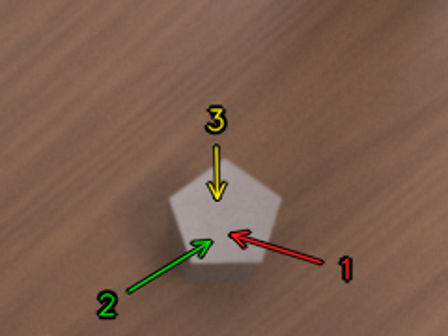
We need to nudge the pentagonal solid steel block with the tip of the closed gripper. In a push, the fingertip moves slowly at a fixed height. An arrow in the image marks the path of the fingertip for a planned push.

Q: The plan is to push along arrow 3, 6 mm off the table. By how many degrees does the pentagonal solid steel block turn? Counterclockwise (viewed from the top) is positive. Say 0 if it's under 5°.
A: 0
